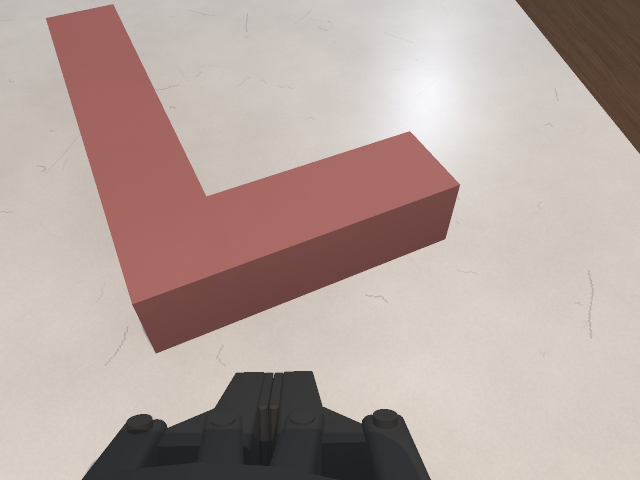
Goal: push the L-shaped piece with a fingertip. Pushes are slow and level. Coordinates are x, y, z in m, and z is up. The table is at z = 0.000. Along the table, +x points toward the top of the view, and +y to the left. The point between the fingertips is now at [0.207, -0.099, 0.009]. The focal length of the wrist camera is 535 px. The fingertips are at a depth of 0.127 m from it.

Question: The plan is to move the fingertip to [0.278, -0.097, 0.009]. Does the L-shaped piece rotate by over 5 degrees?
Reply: Yes.

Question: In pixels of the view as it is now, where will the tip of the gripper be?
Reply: [282, 203]
